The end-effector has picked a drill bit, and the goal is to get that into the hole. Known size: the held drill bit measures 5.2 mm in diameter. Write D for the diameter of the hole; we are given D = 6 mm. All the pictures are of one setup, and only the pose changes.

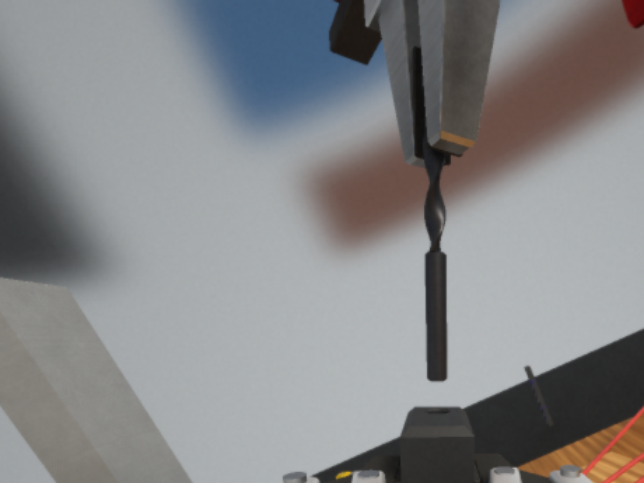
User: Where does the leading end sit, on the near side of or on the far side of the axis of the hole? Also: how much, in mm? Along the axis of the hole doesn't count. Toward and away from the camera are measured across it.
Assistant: 0.0 mm

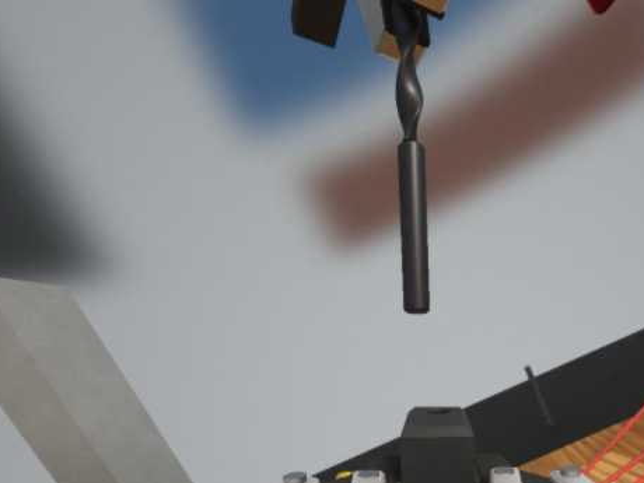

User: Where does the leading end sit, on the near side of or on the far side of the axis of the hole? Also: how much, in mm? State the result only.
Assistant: near side, 18.7 mm

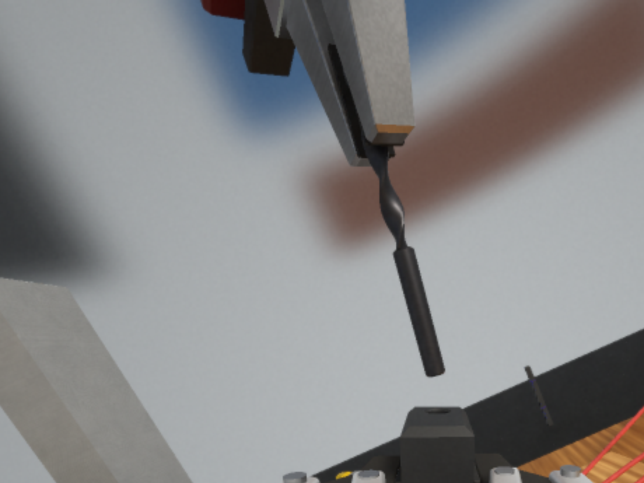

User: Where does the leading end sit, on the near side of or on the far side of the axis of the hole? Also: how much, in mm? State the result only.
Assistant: far side, 0.2 mm

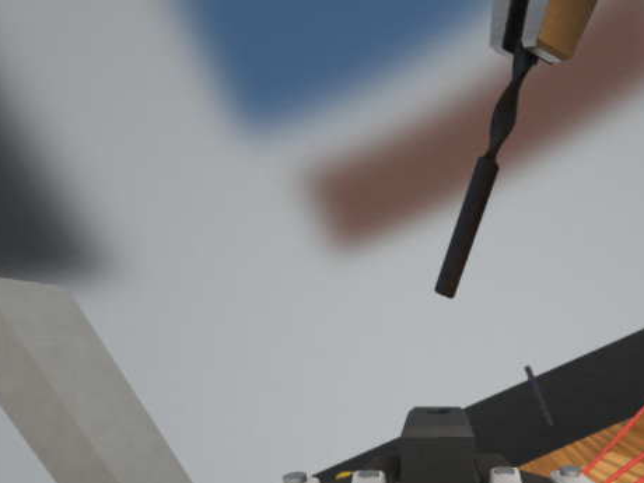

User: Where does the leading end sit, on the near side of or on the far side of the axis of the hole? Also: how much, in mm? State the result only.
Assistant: far side, 1.0 mm

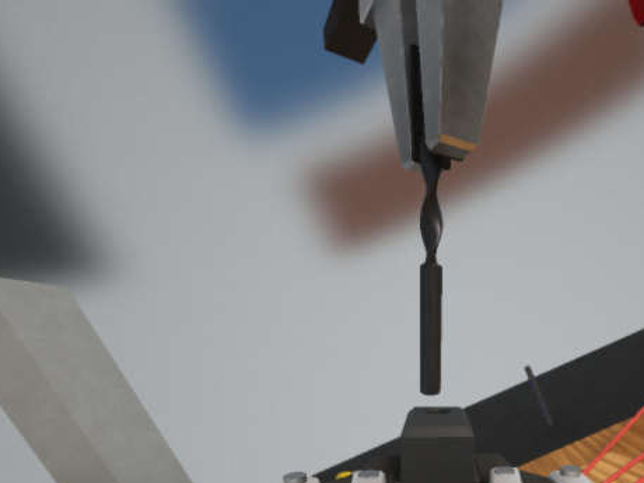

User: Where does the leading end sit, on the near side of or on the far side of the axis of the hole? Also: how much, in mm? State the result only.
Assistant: near side, 1.4 mm

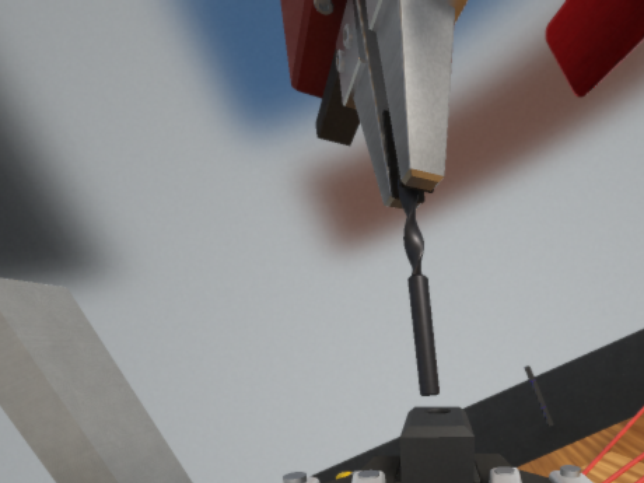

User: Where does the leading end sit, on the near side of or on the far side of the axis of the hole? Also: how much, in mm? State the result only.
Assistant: far side, 1.5 mm

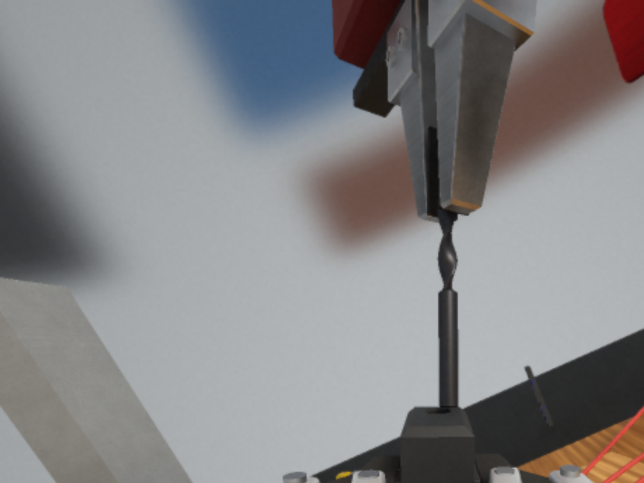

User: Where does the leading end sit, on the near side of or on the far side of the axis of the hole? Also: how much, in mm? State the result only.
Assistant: far side, 1.5 mm

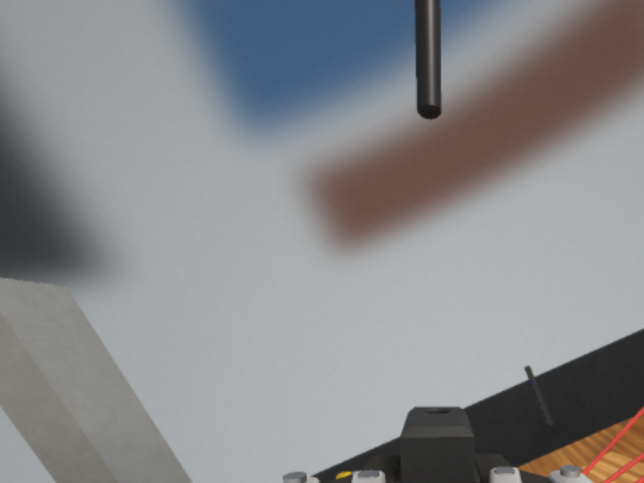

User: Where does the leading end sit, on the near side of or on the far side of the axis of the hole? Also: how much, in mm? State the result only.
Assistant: near side, 3.8 mm
